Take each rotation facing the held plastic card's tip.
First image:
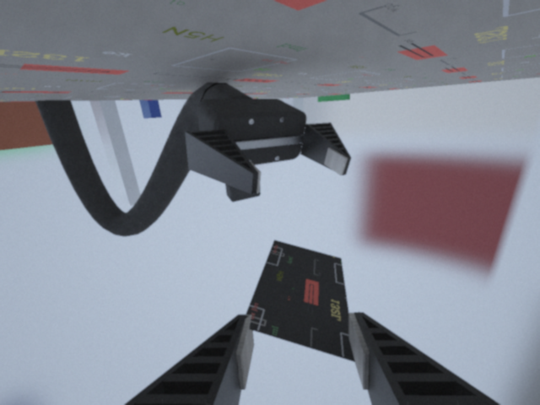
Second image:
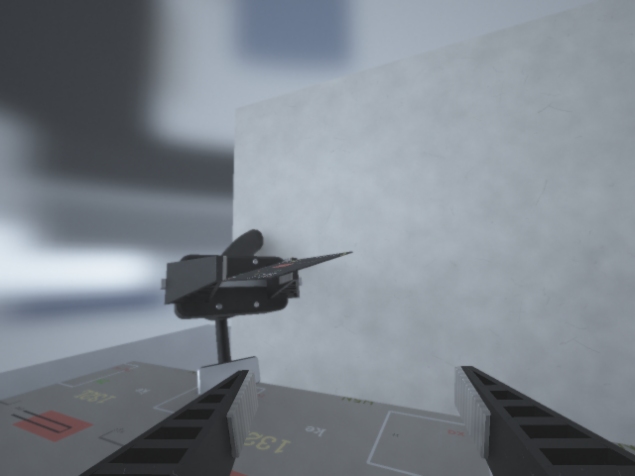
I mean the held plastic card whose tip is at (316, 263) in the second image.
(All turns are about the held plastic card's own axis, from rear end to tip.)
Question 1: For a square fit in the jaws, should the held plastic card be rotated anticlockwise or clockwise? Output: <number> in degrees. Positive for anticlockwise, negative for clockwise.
-16
